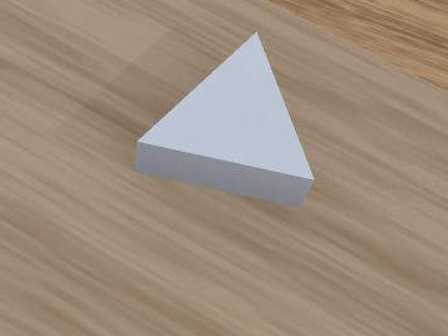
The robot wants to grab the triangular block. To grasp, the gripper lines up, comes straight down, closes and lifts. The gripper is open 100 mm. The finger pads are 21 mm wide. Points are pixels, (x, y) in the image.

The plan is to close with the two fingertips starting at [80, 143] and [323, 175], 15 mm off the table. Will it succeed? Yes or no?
Yes
